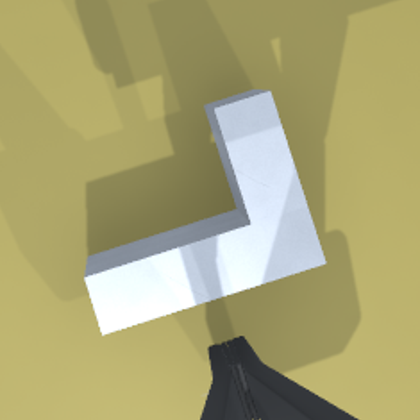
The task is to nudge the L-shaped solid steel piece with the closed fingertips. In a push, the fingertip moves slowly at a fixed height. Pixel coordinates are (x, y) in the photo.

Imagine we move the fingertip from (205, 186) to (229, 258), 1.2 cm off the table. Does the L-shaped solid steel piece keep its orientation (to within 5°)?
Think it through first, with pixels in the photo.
In the photo, it goes mostly down.
The center of mass is at (218, 223).
The push's line passes through the center of mass.
Pushing down, through the center of mass, slides it with almost no turn.
Answer: Yes
